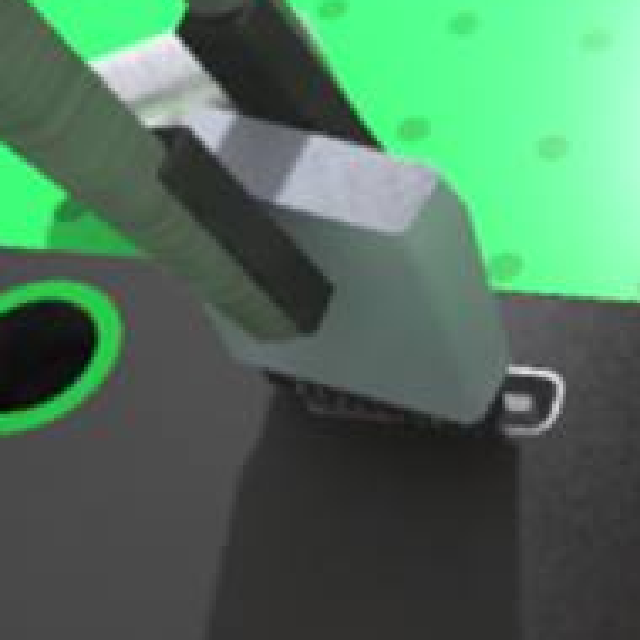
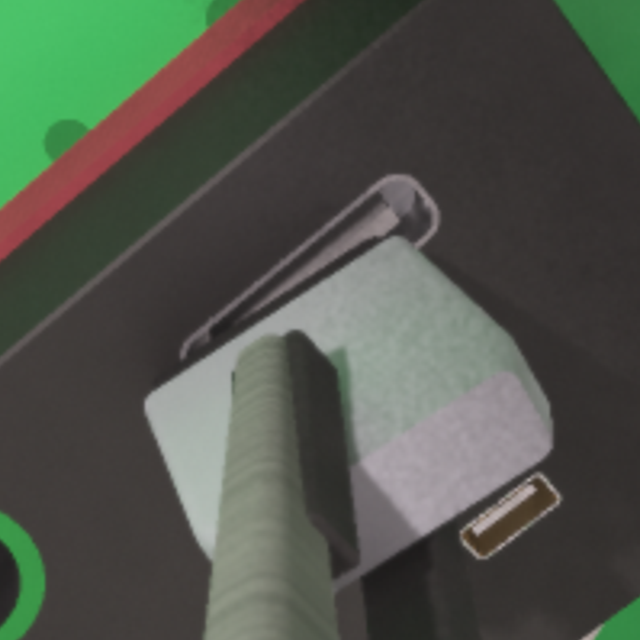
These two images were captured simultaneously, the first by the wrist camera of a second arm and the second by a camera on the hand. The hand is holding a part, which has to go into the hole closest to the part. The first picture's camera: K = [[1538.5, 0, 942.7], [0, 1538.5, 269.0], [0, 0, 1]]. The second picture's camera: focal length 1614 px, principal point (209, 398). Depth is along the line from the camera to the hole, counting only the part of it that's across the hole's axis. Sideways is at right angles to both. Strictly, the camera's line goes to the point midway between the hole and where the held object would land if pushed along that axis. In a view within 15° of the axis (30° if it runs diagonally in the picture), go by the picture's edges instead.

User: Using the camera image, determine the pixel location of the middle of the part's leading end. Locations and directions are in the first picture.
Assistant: (386, 390)
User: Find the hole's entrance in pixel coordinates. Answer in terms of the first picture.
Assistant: (434, 392)
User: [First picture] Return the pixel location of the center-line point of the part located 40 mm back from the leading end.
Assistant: (310, 205)
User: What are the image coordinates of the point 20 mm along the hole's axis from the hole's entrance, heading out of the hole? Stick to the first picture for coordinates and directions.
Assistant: (389, 312)
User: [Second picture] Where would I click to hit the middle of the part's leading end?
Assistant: (278, 331)
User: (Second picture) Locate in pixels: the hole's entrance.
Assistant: (308, 288)
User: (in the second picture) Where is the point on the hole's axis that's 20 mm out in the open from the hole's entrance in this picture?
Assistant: (346, 360)
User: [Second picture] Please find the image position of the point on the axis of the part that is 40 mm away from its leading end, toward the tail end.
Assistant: (372, 469)
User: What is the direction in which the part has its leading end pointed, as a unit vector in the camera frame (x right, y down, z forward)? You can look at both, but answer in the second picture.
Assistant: [-0.19, -0.37, 0.91]
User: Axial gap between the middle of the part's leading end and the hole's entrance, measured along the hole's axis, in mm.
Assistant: 1.5 mm
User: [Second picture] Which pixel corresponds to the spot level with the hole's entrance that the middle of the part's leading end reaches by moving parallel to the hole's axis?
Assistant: (275, 326)
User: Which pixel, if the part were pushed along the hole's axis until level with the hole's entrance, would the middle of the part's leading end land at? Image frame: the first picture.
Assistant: (389, 395)
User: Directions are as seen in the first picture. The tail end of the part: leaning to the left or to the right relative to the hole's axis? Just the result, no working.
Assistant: Right
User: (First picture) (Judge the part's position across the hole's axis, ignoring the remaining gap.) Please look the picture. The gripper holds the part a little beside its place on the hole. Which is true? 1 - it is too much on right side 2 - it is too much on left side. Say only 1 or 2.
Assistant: 2
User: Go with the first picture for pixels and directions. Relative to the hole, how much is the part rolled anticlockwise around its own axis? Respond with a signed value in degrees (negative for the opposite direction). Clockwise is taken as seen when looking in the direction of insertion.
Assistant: -8.7
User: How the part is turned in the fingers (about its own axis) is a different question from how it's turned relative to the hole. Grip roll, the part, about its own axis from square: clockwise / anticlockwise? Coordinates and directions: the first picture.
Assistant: Clockwise
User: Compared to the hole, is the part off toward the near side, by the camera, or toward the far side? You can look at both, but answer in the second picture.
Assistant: Toward the far side, 2.5 mm.
